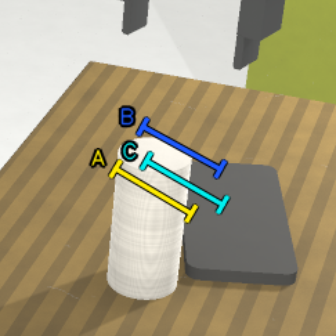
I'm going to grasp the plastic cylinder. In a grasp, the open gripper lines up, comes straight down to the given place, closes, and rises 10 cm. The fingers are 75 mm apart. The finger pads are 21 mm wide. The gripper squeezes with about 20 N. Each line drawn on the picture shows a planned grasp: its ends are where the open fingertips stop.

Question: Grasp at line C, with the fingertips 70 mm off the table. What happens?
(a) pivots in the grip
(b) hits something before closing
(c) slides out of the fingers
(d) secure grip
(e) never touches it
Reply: c
